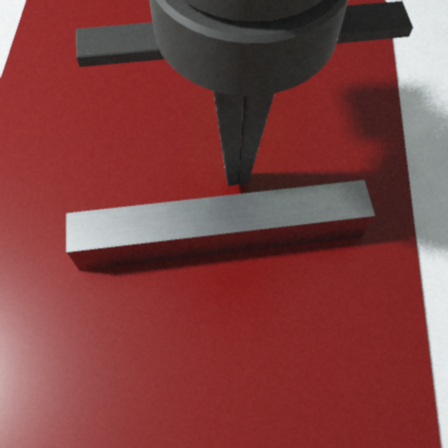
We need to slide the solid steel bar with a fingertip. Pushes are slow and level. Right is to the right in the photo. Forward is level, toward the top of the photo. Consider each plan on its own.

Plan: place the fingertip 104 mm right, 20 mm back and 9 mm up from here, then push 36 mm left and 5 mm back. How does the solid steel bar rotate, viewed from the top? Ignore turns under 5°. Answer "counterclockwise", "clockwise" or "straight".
straight

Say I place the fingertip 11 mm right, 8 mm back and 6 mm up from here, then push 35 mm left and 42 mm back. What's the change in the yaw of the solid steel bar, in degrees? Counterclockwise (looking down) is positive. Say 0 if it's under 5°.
0

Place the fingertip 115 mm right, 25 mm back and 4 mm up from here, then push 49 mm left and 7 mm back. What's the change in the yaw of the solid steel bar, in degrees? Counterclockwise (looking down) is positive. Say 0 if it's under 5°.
0

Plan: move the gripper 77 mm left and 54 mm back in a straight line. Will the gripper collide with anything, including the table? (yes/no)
yes

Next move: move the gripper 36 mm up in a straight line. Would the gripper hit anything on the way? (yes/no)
no

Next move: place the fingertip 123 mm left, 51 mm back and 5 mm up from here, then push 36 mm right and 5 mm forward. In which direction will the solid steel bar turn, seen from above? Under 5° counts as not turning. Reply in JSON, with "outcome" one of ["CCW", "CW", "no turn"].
{"outcome": "no turn"}

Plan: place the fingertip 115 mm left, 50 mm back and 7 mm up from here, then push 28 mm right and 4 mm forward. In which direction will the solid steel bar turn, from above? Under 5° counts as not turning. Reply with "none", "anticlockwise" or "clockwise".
none

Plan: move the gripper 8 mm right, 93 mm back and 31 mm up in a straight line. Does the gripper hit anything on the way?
Yes.

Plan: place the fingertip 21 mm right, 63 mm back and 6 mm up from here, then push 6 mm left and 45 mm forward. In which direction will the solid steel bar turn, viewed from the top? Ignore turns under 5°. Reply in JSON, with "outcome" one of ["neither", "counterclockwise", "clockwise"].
{"outcome": "counterclockwise"}

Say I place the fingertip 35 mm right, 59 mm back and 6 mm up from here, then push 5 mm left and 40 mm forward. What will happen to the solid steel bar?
It slides, and turns counterclockwise by about 20° (seen from above).

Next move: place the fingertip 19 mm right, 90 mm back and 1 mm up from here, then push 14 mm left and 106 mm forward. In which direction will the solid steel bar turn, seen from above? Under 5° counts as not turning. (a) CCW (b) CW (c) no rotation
a

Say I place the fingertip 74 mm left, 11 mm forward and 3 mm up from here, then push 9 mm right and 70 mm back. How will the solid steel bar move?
It slides, and turns counterclockwise by about 20° (seen from above).
